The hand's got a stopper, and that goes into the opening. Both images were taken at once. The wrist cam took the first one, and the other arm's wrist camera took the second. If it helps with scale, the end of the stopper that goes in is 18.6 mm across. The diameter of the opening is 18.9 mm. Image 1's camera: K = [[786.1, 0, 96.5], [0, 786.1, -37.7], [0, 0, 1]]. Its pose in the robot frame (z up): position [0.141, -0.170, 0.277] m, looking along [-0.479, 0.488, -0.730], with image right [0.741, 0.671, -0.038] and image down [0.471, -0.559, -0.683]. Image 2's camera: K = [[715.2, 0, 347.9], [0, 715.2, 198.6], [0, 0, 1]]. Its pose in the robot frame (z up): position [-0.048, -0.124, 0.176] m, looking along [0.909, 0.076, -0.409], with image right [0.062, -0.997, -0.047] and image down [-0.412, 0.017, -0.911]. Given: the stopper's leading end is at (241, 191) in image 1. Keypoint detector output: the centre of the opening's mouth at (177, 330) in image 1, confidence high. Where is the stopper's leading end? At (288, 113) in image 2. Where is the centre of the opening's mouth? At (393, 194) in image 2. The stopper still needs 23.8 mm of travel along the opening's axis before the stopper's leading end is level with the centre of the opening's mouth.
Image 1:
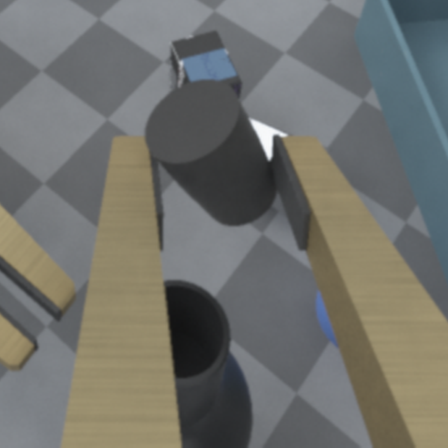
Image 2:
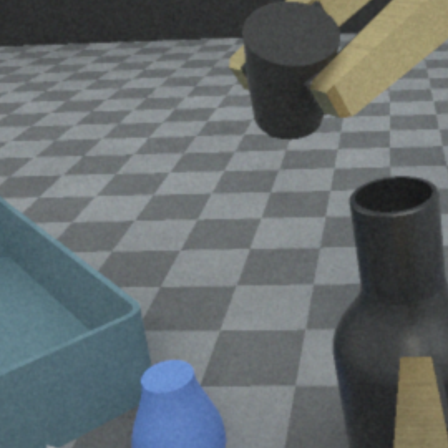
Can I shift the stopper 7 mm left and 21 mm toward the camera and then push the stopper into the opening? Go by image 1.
No. Tilt the stopper's rear end 30° right, pivoting on its leading end. Then make that move, and guide it straight in.
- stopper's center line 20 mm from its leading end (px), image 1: (199, 131)
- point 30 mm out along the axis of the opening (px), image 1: (188, 260)
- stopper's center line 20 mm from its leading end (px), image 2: (291, 46)
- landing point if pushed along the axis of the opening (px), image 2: (304, 206)
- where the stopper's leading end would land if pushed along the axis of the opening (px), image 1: (228, 248)
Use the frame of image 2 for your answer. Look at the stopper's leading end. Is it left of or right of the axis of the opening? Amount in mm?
left, 22 mm
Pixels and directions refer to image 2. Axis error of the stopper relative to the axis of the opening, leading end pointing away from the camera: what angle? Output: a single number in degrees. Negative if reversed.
+28
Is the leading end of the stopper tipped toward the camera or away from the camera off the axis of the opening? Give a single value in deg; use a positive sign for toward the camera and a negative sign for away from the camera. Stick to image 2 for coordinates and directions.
-28
